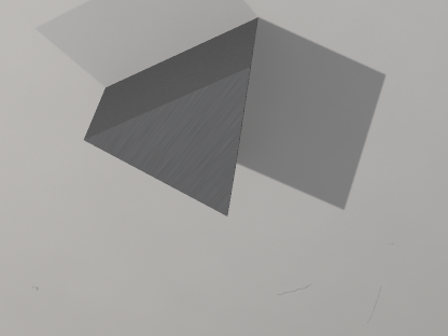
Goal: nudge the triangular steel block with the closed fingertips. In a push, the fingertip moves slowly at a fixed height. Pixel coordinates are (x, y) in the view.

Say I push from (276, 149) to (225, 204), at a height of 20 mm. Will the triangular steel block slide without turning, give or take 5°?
No.
